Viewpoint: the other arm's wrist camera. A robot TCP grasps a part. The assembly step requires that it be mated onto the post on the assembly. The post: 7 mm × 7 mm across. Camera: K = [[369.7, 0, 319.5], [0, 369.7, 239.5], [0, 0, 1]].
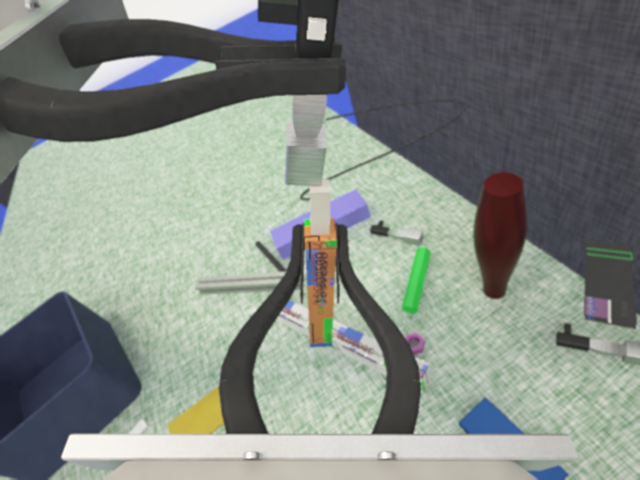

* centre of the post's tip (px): [319, 186]
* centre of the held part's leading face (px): [303, 174]
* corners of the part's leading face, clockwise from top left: [285, 161], [320, 163], [321, 187], [284, 185]
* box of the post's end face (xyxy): [309, 179, 330, 192]
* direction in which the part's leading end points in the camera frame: [-0.10, 0.63, 0.77]
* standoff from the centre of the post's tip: 1.1 mm
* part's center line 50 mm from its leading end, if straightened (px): [295, 15]
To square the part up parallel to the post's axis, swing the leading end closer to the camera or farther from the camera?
closer
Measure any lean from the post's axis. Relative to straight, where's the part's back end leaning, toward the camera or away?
It's leaning toward the camera.
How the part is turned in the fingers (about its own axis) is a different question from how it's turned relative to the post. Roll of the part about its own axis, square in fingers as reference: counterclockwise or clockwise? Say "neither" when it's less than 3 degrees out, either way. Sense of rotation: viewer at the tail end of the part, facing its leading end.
neither
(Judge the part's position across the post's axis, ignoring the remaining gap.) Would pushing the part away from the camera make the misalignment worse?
Yes
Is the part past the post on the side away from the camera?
Yes
